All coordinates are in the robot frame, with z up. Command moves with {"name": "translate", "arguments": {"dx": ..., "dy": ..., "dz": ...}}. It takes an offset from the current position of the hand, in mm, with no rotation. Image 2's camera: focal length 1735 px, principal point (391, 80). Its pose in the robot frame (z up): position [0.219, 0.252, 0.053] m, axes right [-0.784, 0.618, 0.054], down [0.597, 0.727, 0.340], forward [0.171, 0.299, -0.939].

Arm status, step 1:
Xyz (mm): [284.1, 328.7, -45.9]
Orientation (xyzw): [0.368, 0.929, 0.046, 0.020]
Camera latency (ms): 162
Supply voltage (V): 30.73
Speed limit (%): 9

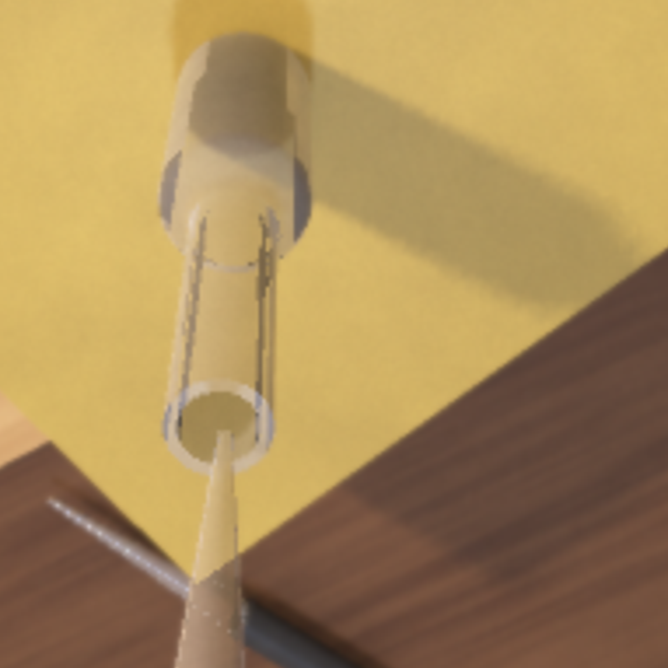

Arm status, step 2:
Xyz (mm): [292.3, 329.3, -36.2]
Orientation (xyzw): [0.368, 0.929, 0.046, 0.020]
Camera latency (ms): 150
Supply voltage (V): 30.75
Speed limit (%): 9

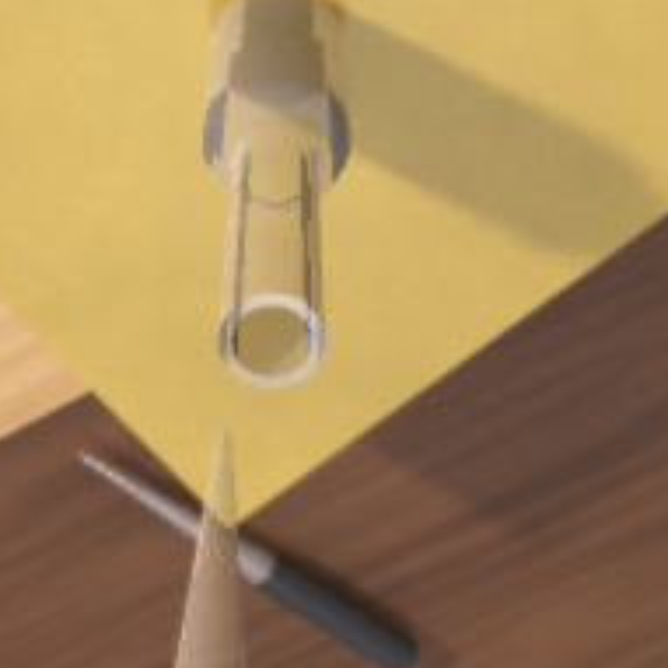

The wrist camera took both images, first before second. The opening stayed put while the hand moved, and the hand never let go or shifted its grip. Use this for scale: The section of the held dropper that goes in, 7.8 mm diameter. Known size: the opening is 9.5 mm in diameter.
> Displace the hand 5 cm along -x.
{"name": "translate", "arguments": {"dx": -50.0, "dy": 0.0, "dz": 0.0}}

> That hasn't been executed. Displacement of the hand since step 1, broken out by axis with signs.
[8.2, 0.6, 9.7]
